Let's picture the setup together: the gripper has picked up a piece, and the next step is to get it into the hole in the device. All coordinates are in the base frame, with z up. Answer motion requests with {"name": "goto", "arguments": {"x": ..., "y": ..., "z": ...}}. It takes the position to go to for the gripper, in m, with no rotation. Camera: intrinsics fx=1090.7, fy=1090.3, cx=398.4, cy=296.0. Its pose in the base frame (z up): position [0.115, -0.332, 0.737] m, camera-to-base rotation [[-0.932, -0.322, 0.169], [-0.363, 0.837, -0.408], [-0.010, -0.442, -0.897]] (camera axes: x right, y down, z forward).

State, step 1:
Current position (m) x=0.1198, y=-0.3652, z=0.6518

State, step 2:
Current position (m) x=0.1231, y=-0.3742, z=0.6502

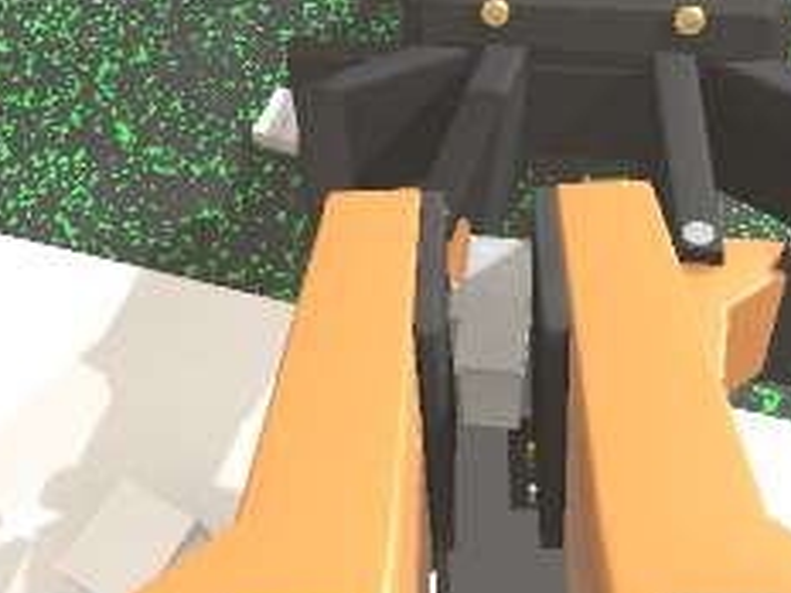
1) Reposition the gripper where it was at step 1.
{"name": "goto", "arguments": {"x": 0.1198, "y": -0.3652, "z": 0.6518}}
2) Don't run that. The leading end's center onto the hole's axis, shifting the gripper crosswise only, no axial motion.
{"name": "goto", "arguments": {"x": 0.1193, "y": -0.3746, "z": 0.6505}}
